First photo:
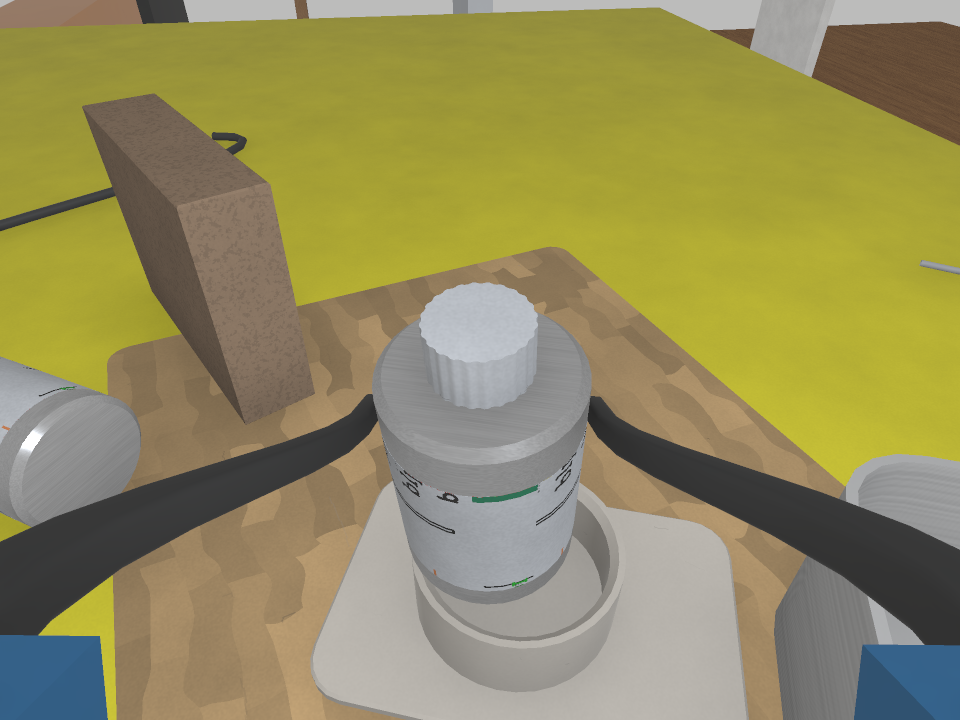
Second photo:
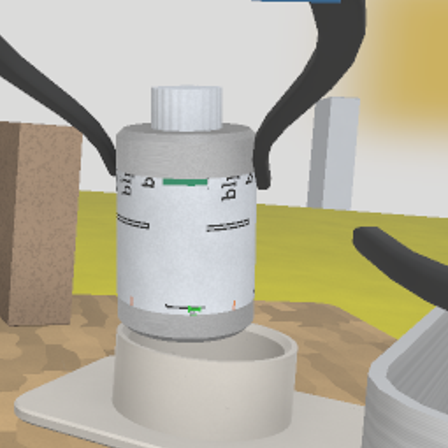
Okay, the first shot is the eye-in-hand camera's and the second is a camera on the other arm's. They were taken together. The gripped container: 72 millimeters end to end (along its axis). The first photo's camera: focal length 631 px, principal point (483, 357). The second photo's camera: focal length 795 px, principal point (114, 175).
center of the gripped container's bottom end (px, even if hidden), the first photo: (489, 527)
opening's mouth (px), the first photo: (518, 543)
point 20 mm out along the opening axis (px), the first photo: (521, 493)
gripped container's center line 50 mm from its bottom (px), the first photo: (482, 401)
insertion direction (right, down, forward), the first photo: [-0.01, 0.78, 0.62]
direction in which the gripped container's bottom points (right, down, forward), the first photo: [0.03, 0.70, 0.71]
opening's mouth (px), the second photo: (206, 335)
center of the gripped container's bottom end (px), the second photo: (185, 320)
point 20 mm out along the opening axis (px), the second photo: (211, 271)
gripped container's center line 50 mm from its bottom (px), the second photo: (186, 161)
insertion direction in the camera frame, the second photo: [-0.07, 1.00, 0.06]
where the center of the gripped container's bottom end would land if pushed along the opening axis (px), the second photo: (184, 330)
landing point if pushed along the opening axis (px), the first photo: (489, 534)
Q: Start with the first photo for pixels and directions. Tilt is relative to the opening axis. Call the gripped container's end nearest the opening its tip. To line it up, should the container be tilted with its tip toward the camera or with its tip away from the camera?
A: Tilt it 7.0° with its tip toward the camera.
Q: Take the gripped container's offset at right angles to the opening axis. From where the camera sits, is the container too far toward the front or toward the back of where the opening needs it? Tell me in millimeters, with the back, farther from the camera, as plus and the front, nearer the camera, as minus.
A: +2 mm
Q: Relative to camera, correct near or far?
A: Near
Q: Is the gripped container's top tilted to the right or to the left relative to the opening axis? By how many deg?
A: left, 2.0 deg
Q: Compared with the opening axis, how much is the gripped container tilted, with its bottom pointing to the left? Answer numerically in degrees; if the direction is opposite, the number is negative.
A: -2.0
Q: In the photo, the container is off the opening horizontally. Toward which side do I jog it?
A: The right side
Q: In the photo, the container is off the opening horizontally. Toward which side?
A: The left side
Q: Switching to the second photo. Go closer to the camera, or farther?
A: Closer.
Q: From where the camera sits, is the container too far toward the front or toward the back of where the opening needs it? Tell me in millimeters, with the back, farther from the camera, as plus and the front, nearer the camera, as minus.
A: +4 mm
